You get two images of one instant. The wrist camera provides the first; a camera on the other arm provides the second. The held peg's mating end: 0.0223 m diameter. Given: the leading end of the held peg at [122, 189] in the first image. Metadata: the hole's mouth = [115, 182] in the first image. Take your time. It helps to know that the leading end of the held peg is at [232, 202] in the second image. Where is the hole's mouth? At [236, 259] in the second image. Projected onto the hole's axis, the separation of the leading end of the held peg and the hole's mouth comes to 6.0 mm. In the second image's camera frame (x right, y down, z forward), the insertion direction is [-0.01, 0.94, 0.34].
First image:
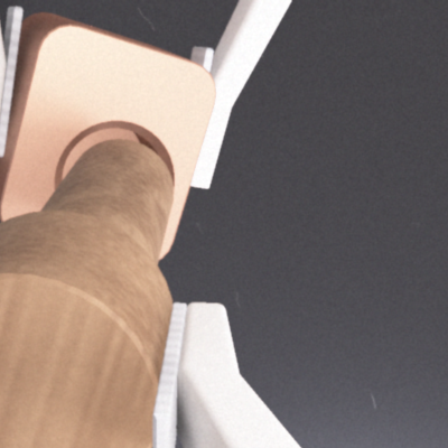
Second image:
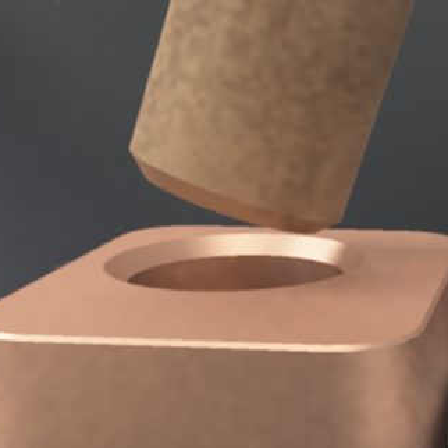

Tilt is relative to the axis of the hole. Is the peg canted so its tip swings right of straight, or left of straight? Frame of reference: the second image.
Left
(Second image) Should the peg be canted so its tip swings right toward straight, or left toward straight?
Right
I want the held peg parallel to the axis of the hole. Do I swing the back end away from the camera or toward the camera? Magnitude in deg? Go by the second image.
1° toward
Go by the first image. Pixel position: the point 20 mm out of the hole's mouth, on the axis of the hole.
[138, 205]
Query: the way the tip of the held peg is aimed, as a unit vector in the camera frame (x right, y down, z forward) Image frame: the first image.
[0.01, -0.39, 0.92]
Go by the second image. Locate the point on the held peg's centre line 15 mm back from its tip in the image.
[276, 60]
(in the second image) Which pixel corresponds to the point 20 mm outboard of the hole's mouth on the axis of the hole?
[223, 61]
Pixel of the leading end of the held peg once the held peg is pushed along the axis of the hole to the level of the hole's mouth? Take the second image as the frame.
[236, 259]
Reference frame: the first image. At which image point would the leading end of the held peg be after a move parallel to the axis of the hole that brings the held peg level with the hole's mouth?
[115, 182]
